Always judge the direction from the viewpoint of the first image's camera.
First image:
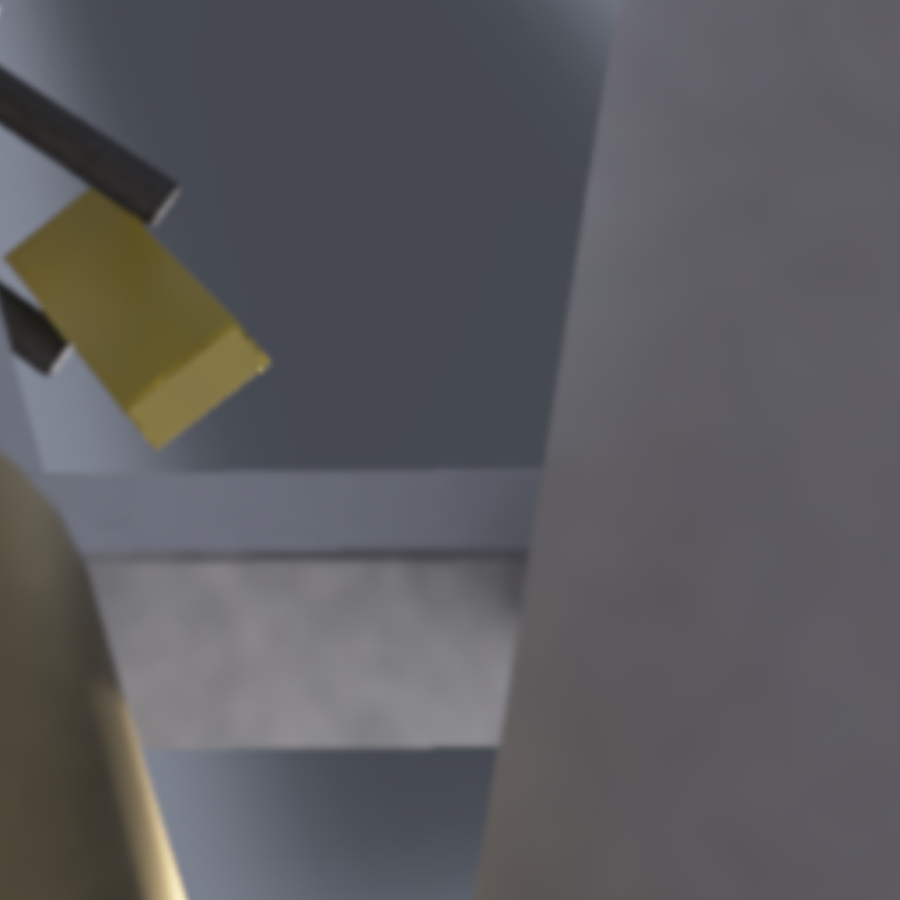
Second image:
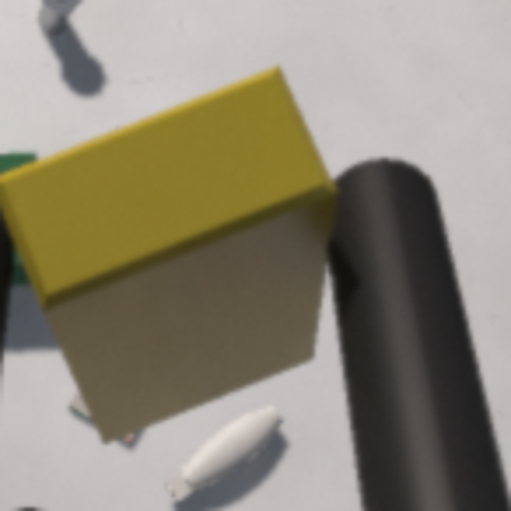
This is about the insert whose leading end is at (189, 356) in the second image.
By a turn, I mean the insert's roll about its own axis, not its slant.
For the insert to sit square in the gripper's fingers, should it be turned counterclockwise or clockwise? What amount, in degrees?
counterclockwise, 22°

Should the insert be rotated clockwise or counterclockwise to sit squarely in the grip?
counterclockwise
